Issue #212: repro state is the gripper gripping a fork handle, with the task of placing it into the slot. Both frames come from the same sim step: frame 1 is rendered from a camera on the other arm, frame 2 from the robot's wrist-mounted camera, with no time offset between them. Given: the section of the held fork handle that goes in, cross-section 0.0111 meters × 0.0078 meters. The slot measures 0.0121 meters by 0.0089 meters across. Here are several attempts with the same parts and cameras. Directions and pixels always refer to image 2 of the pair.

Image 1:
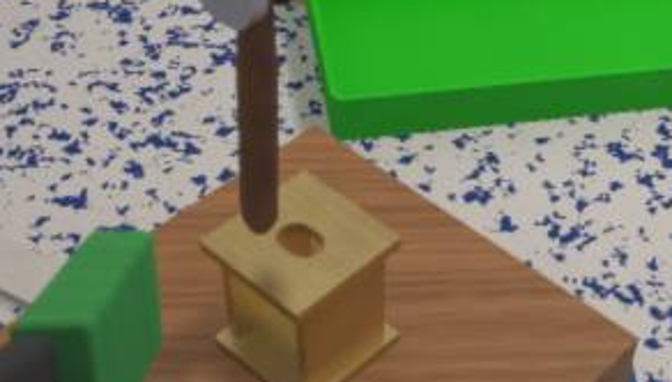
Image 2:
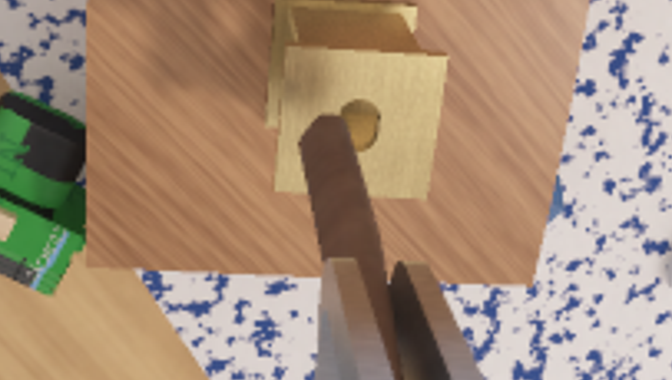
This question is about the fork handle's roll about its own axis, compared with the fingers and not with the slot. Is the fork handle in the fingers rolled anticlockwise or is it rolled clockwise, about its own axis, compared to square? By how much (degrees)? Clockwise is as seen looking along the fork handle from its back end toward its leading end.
Clockwise, 32.0 degrees
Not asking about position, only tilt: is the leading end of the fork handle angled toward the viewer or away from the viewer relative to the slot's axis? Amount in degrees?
Toward, 3.9 degrees
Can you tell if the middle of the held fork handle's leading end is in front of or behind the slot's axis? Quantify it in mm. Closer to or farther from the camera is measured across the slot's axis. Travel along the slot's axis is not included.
In front, 6 mm
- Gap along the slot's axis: 10 mm

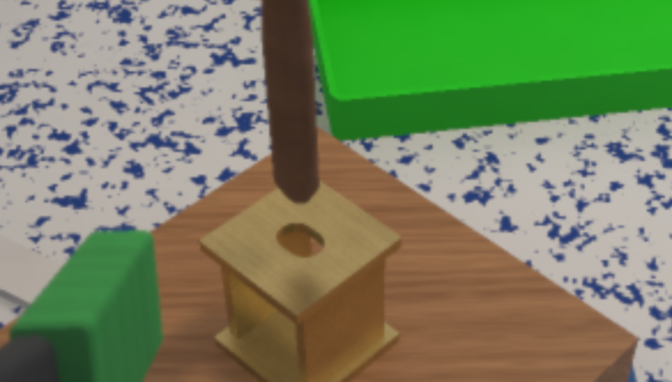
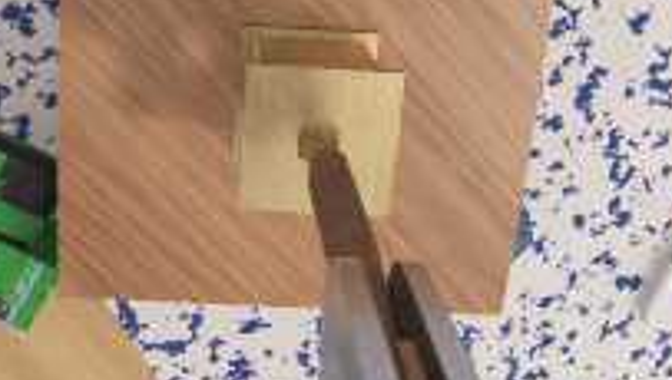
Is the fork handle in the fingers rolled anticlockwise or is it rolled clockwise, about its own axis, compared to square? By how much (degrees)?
0.0 degrees
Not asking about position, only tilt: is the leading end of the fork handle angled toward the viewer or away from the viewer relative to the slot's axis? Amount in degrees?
0.0 degrees
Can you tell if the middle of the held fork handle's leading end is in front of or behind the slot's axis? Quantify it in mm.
0 mm
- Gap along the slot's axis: 14 mm

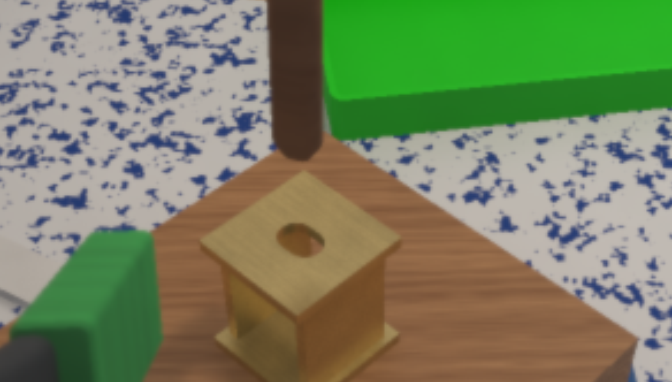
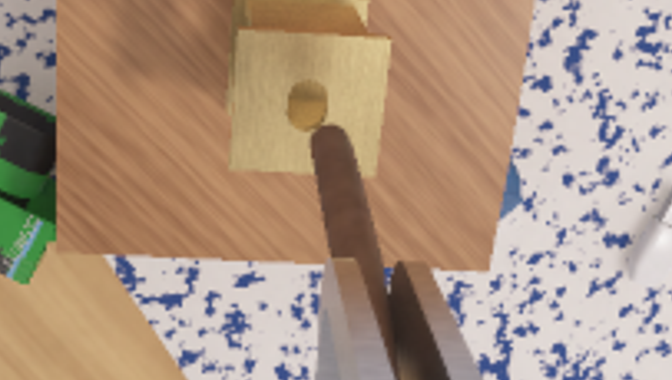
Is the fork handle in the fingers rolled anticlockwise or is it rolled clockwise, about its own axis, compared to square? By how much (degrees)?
Anticlockwise, 27.6 degrees
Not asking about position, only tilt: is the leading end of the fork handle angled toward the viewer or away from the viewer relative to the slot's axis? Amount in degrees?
Toward, 2.8 degrees
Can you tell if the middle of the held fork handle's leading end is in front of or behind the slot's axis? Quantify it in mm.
In front, 1 mm
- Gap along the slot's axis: 24 mm
